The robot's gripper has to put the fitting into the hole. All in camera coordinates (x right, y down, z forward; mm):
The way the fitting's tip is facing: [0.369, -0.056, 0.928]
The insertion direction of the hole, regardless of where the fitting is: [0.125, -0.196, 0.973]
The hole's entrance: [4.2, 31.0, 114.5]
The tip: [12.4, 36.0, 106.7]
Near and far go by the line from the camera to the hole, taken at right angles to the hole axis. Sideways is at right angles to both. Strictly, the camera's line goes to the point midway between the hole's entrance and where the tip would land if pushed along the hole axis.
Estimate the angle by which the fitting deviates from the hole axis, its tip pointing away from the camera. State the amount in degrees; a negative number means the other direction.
6

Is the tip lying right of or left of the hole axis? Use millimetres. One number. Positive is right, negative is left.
9.5

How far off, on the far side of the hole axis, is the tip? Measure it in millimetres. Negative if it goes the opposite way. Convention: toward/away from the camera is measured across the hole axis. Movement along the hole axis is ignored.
2.5

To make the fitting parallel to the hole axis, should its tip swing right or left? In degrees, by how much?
15° left
